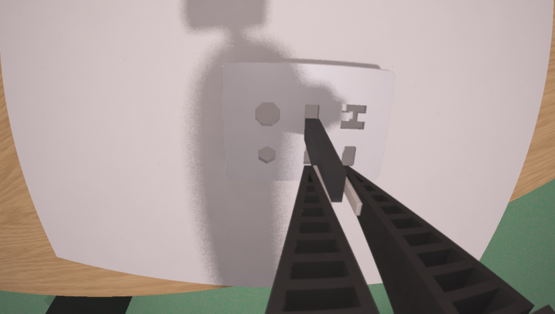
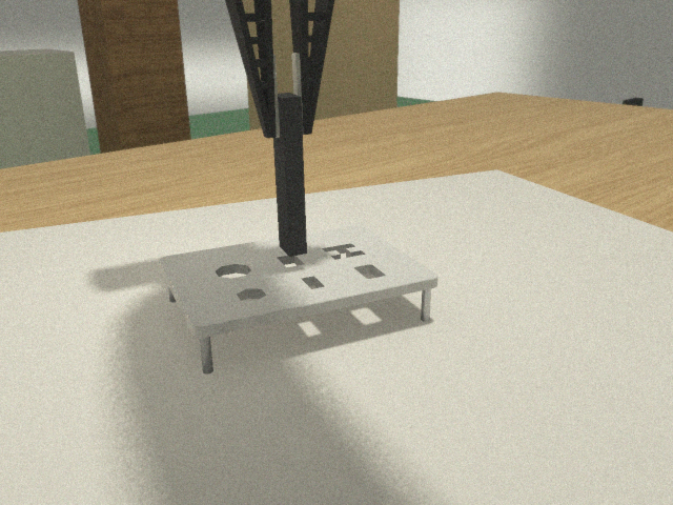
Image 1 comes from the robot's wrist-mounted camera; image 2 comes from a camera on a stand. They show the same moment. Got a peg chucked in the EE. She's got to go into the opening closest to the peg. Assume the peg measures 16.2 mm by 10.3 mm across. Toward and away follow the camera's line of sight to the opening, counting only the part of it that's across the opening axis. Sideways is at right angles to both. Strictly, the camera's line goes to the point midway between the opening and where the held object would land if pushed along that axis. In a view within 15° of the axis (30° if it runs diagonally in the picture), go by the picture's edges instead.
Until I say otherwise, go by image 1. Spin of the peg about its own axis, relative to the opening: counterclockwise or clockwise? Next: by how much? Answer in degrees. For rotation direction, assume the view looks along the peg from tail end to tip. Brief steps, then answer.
Across its tip, its midline runs from (304, 128) to (318, 129)
Matched to the opening, that would run from (304, 128) to (318, 129)
So it's rolled about 0°
=> 0°
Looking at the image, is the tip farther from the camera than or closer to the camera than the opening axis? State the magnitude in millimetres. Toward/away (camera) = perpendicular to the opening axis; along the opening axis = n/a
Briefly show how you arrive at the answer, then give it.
Image 1: tip at (311, 128), opening at (311, 115)
Image 2: tip at (293, 250), opening at (290, 260)
Let g be the gap along the axis, d the offset away from image 1's camera, and s the offset to the right in image 1
s ≈ -4.6 mm
In image 1 it looks 8.7 mm out along the axis: 0.3 g + 0.95 d + 0.03 s = 8.7
In image 2 it looks 5.8 mm out along the axis: 0.93 g - 0.25 d + 0.28 s = 5.8
Solving: g = 9.3 mm, d = 6.4 mm
=> 6.4 mm farther
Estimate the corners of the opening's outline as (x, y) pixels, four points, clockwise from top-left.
(305, 104), (319, 104), (317, 126), (303, 125)
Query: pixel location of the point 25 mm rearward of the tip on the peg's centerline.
(316, 141)
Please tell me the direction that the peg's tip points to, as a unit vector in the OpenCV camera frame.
[-0.01, -0.42, 0.91]
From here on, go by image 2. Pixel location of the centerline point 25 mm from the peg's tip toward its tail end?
(290, 206)
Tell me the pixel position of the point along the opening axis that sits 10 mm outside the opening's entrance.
(289, 244)
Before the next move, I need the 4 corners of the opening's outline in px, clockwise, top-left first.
(276, 257), (294, 254), (304, 264), (286, 267)
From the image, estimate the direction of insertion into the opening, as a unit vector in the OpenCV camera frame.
[0.01, 0.93, 0.37]
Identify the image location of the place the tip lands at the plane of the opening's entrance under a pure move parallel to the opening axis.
(293, 265)
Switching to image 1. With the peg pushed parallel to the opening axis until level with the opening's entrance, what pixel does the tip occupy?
(309, 125)
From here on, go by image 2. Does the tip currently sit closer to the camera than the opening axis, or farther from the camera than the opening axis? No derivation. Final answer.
Closer
